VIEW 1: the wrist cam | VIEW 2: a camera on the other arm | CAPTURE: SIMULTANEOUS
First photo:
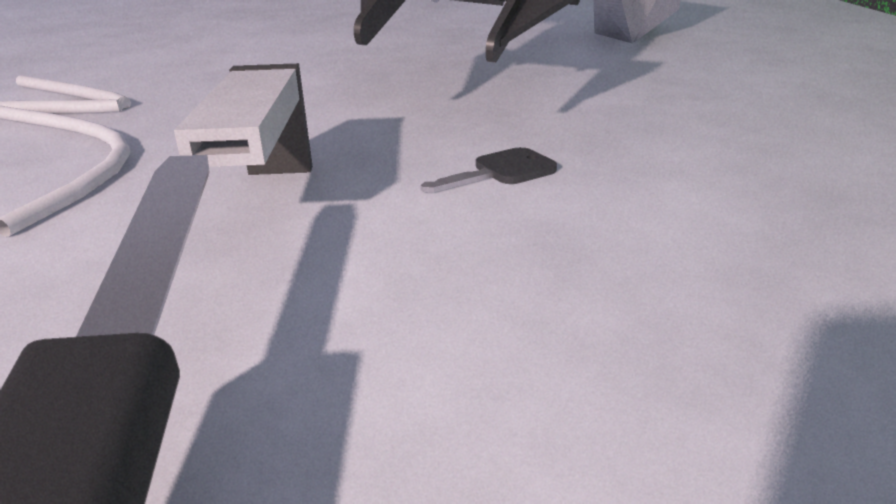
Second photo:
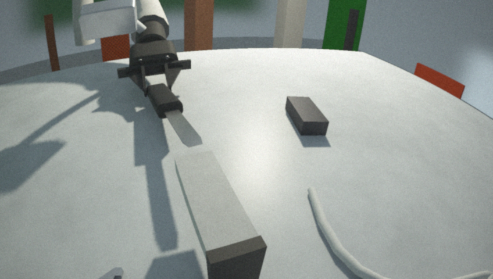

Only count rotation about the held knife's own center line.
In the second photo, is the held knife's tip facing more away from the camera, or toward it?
Toward
